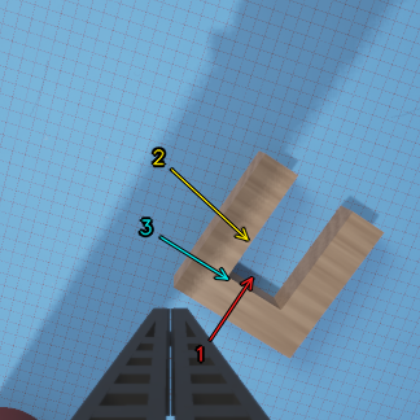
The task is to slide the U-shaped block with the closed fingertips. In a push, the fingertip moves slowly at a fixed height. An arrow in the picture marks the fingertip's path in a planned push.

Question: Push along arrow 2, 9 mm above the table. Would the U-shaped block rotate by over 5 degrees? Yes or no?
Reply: No
